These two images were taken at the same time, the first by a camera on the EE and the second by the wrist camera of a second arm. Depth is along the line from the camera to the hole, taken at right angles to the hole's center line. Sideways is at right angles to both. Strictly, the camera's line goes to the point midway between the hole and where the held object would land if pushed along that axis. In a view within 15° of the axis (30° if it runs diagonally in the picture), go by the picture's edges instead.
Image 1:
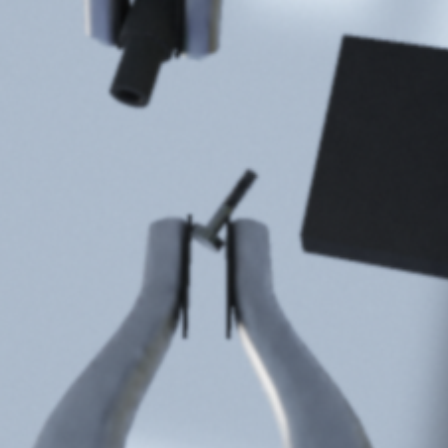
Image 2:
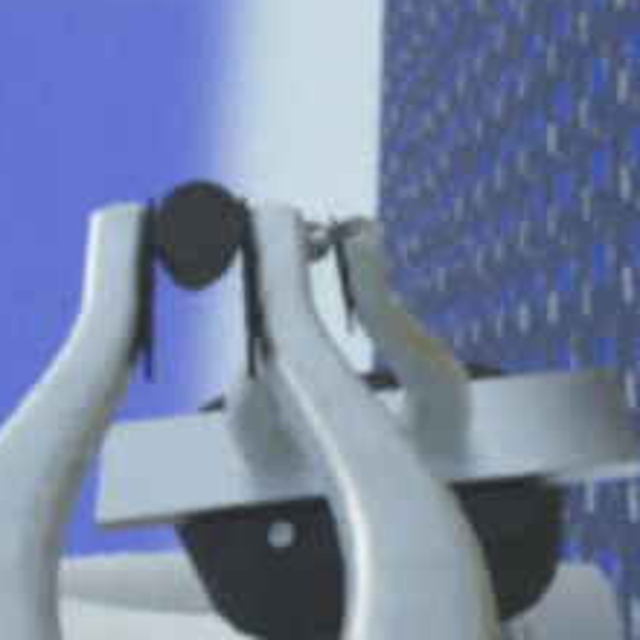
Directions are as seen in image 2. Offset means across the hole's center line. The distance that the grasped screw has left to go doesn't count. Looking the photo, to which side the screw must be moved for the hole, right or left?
Left
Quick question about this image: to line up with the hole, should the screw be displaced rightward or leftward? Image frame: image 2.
It should be displaced leftward.
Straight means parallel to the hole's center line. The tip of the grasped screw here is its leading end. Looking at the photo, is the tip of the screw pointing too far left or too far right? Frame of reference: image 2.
It's pointing too far right.
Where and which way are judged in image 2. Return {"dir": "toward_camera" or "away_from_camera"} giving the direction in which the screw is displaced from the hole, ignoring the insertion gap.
{"dir": "away_from_camera"}
